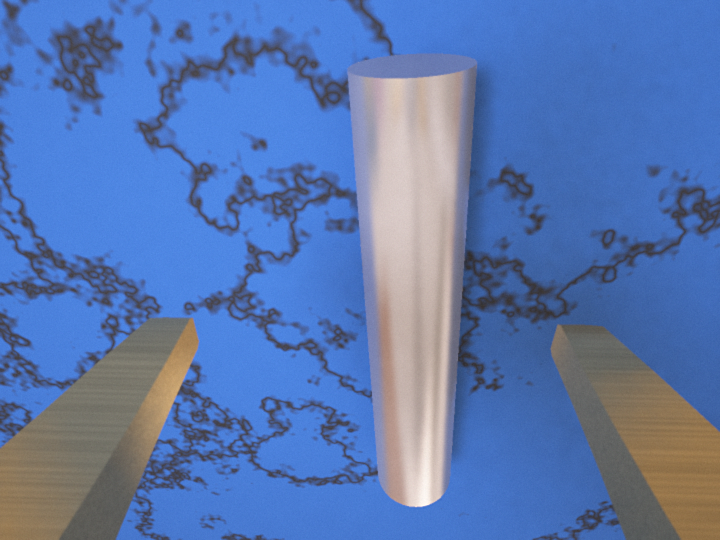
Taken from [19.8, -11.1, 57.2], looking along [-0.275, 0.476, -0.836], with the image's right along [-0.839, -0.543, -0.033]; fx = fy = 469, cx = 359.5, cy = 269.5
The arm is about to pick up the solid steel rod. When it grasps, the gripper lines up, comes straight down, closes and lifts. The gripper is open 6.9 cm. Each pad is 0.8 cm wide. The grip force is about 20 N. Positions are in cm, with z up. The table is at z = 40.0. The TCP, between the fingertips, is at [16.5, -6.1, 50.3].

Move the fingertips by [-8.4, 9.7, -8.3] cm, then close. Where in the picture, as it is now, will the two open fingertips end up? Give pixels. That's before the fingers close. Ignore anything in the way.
[335, 417] and [476, 420]

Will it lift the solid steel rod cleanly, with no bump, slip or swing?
No.
